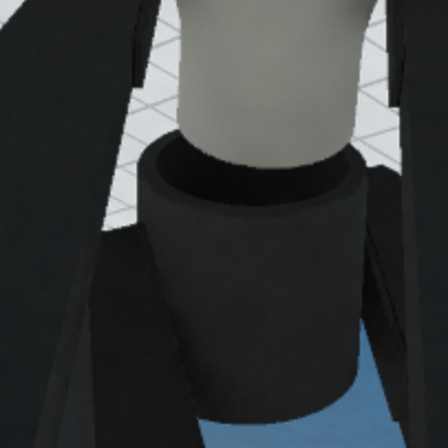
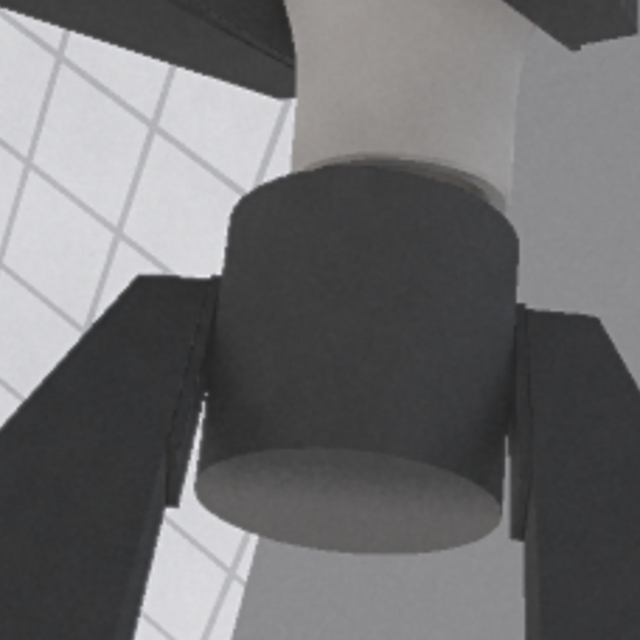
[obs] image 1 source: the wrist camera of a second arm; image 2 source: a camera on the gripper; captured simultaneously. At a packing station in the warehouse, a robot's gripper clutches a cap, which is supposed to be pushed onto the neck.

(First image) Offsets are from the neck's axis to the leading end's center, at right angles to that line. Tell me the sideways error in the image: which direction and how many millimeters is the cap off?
Left, 1.1 mm
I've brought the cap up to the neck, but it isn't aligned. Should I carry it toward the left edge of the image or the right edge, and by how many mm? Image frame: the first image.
The right edge, 1.1 mm
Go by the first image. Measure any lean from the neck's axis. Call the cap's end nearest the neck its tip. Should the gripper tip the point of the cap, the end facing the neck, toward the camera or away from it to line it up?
Toward the camera
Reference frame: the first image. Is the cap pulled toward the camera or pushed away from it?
pulled
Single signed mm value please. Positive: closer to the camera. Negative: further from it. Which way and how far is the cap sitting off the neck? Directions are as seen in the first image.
2.0
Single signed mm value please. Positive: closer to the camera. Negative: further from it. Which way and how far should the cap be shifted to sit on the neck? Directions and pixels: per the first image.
-2.0
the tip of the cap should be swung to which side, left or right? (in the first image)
right
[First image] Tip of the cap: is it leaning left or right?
Left.
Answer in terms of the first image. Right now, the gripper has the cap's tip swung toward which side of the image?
Left
